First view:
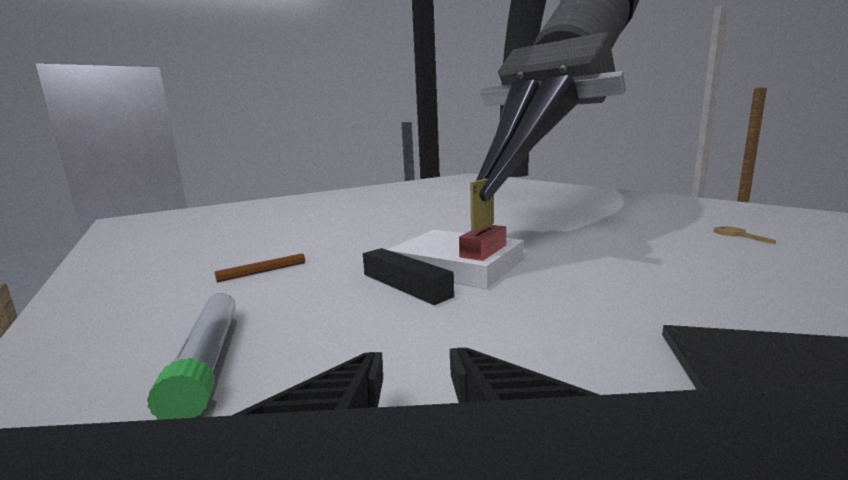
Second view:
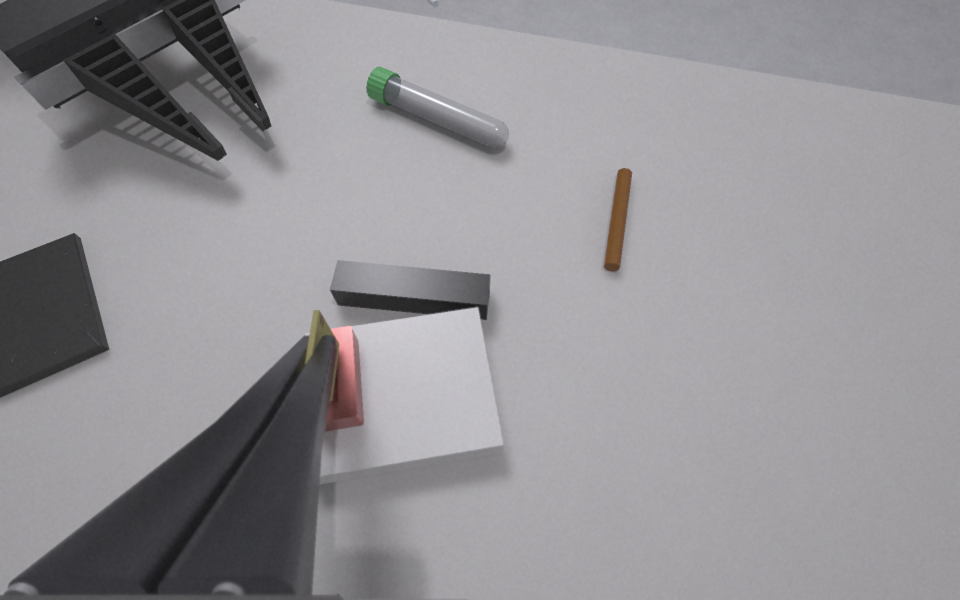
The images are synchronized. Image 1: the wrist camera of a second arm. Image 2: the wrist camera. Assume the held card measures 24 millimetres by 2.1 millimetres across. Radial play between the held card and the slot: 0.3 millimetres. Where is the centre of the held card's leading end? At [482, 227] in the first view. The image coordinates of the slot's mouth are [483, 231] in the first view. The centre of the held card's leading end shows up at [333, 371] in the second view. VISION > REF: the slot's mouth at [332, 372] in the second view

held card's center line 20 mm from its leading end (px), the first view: [482, 198]
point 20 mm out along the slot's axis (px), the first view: [483, 202]
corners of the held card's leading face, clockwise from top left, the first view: [470, 230], [491, 223], [494, 224], [473, 231]
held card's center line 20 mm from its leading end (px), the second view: [320, 353]
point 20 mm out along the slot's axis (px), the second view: [319, 354]
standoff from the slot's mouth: 2.6 mm
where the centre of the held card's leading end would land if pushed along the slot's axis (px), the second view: [335, 374]
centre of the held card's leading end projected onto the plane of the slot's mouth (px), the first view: [482, 231]
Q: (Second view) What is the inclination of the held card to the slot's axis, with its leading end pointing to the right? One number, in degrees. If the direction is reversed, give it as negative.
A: -0.1
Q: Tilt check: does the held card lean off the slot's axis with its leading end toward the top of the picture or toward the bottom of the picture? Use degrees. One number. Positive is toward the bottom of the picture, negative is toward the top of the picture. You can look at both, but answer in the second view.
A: -0.1
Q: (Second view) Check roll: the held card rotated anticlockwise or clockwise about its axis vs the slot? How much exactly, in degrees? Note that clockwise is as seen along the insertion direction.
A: 9.5° clockwise
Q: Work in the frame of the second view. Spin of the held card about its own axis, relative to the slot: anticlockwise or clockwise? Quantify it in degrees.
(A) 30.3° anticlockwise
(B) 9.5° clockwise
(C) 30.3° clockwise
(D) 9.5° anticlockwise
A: B
